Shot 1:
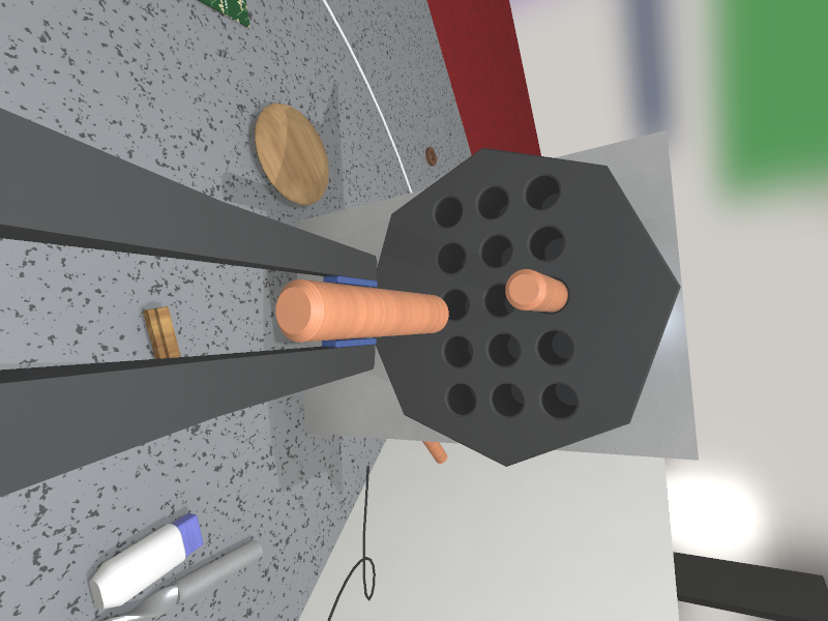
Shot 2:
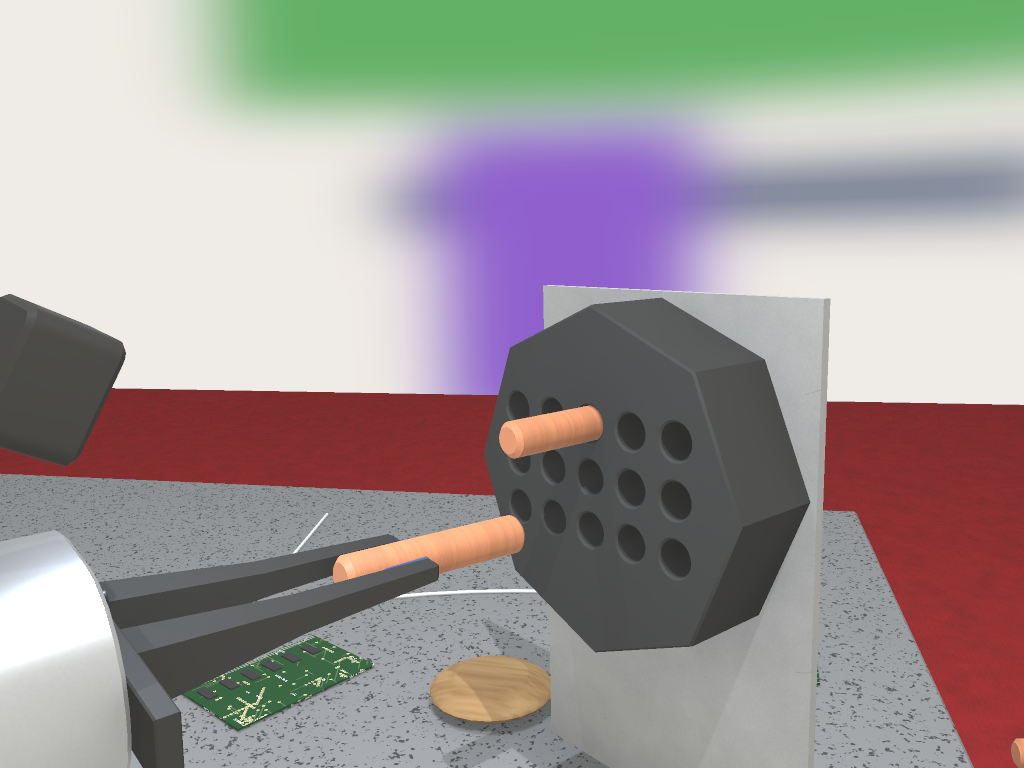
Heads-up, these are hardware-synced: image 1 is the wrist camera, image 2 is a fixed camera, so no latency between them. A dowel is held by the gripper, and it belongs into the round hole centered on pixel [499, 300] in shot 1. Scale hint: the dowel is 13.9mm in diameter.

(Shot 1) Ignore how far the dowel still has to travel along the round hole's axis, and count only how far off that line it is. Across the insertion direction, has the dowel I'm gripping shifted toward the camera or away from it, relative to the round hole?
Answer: It has shifted away from the camera.
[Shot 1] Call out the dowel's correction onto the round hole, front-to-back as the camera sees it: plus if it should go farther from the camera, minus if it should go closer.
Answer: -10.4 mm
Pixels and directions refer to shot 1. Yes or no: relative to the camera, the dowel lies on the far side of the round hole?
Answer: Yes
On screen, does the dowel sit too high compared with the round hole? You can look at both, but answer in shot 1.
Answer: No
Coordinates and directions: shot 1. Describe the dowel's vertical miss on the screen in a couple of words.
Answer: Too far down
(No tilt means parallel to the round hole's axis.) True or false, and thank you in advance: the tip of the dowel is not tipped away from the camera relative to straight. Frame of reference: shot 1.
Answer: False
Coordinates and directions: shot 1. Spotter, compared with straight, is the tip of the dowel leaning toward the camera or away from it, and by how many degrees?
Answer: Away from the camera, 1.8°
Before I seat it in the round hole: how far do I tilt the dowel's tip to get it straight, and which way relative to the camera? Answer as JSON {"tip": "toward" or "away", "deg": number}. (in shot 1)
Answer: {"tip": "toward", "deg": 1.8}
